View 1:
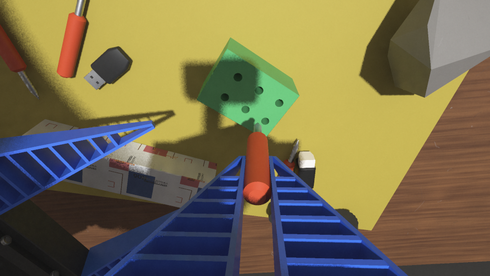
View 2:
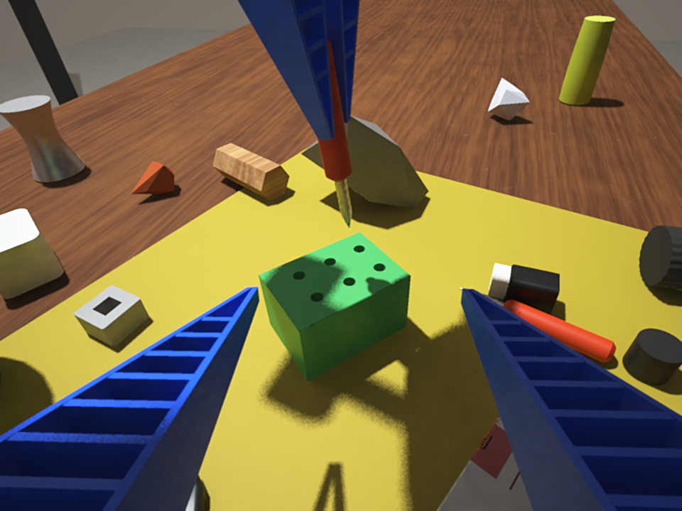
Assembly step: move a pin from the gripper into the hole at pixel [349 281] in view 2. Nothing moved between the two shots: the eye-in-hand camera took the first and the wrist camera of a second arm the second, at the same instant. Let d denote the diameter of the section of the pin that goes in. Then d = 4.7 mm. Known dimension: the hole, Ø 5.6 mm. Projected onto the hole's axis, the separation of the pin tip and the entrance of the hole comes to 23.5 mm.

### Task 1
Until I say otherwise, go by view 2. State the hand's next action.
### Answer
Tilt the pin's rear end 7° right, pivoting on its leading end. Shift the pin 0.9 mm left and 7.8 mm towards the camera. Then push it straight in.
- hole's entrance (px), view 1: (245, 109)
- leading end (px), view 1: (257, 122)
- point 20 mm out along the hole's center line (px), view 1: (245, 123)
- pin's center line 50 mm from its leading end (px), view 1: (257, 166)
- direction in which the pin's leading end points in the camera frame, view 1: [0.04, -0.41, 0.91]
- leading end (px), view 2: (349, 227)
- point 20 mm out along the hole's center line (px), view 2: (347, 245)
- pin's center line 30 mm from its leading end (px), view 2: (336, 160)
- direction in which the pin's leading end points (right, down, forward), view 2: [0.17, 0.77, 0.62]
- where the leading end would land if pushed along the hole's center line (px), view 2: (351, 269)
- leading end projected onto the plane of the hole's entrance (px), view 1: (256, 106)
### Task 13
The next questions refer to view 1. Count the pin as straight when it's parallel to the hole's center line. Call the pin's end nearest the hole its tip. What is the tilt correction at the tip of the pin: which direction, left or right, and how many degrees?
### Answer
Left, 2°
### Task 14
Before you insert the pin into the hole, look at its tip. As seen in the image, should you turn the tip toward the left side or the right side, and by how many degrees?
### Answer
The left side, 2 degrees
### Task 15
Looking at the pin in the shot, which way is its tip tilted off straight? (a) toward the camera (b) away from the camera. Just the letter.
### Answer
b
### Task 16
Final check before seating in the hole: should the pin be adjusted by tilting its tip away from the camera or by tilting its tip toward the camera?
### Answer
It should be adjusted by tilting its tip 7° toward the camera.
